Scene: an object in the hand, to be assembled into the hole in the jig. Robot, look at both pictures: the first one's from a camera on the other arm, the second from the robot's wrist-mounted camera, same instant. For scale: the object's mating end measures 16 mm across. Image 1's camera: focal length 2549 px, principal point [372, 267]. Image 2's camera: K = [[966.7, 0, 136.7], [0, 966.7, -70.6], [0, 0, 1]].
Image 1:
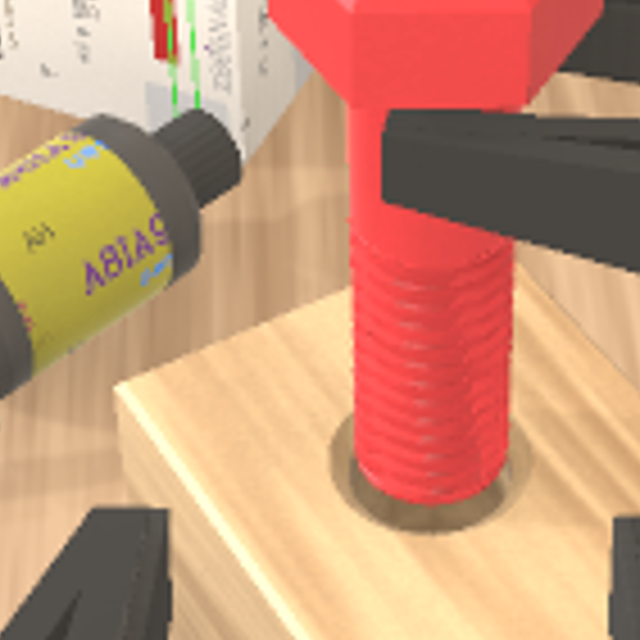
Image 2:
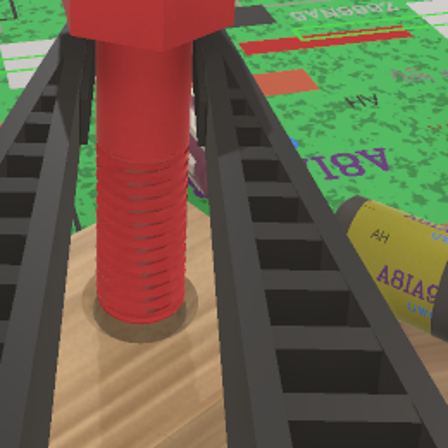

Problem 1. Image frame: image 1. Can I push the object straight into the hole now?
Yes. It's lined up and straight, so guide it straight in.
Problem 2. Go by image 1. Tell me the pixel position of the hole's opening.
[430, 458]
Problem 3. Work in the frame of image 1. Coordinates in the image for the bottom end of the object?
[431, 450]
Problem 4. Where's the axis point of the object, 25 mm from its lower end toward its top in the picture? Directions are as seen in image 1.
[432, 272]
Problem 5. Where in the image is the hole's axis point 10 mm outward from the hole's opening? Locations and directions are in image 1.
[430, 390]
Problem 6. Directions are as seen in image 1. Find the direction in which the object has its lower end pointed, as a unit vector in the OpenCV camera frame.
[0.01, 0.72, 0.69]
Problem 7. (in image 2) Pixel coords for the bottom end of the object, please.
[140, 294]
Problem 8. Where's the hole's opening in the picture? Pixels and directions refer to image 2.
[139, 299]
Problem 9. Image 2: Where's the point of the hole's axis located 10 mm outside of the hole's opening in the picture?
[140, 253]
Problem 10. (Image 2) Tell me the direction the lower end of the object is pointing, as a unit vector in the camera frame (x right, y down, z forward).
[-0.01, 0.93, 0.35]
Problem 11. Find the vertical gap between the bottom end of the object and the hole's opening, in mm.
1.2
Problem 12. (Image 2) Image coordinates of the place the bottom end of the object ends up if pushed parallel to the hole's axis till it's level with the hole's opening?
[140, 299]
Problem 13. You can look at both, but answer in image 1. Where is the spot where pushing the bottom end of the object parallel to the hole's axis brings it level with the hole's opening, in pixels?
[431, 458]
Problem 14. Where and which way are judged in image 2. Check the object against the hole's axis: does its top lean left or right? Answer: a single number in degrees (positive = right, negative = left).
0
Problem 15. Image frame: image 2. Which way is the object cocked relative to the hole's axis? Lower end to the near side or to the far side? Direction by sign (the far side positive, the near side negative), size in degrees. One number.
0
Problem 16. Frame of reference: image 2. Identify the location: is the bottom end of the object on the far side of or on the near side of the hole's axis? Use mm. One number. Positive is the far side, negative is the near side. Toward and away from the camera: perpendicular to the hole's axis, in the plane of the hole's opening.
-0.1
